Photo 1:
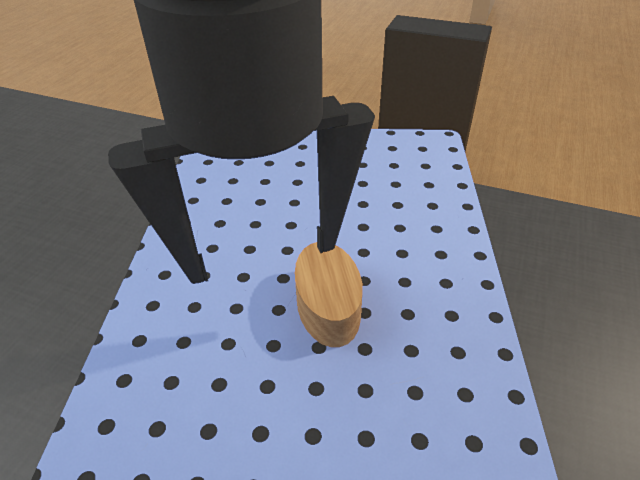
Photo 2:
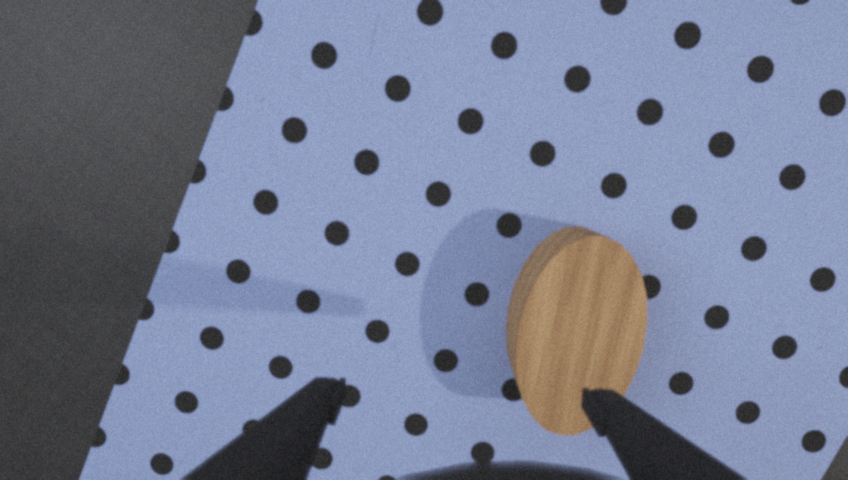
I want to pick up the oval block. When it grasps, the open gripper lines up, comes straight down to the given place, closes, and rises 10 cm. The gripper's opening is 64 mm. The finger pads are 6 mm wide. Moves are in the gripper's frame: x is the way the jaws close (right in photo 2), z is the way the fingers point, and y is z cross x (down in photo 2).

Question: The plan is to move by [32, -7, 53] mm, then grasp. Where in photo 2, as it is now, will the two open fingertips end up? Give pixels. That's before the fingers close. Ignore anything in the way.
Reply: [457, 314] and [634, 321]

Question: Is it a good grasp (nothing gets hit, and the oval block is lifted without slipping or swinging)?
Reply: Yes.

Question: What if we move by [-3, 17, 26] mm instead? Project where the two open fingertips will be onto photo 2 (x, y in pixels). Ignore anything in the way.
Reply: [349, 405] and [547, 413]

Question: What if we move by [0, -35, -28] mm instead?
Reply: [328, 282] and [627, 294]

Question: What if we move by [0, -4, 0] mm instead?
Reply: [346, 373] and [582, 383]

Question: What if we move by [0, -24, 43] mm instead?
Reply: [367, 269] and [553, 276]

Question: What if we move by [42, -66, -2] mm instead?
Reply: [516, 145] and [774, 154]
